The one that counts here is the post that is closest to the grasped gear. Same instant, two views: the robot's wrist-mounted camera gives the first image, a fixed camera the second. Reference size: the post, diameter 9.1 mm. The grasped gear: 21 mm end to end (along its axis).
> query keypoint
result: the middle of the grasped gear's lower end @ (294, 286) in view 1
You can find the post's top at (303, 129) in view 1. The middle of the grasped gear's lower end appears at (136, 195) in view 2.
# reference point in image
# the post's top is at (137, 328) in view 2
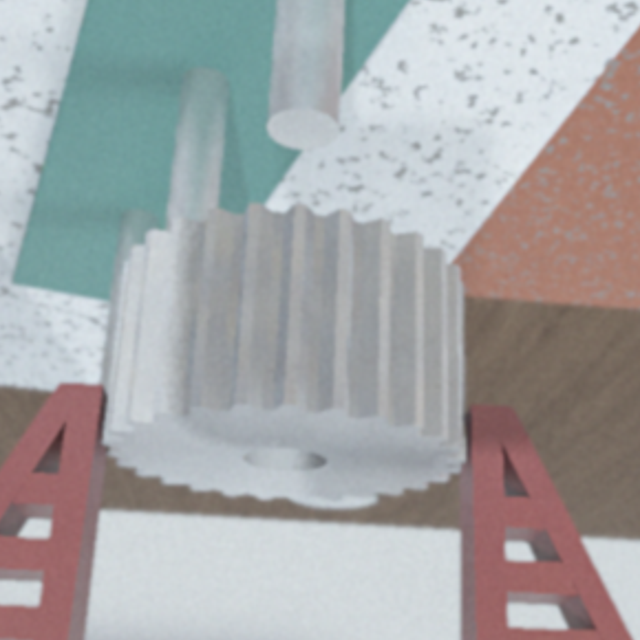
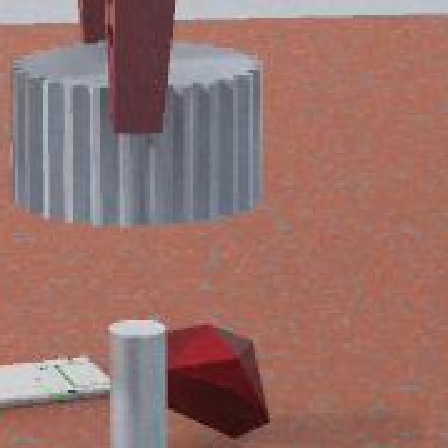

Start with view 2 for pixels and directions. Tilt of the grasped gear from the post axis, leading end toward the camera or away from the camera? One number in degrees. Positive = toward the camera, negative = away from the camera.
0

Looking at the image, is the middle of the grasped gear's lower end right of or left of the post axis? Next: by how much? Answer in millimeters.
0.0 mm

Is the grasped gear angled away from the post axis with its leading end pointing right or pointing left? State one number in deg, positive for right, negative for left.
0

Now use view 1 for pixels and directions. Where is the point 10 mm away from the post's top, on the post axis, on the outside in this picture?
(299, 198)

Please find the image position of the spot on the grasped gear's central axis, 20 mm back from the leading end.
(285, 449)

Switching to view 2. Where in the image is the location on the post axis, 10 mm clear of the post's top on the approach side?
(136, 268)

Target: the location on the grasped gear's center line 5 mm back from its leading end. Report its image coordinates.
(136, 164)

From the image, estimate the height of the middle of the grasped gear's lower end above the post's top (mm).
21.9 mm

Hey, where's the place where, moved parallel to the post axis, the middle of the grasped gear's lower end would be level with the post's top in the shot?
(137, 328)

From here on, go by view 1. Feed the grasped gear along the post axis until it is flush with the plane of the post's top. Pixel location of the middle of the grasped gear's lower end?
(303, 129)

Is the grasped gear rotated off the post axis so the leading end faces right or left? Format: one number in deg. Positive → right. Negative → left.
0
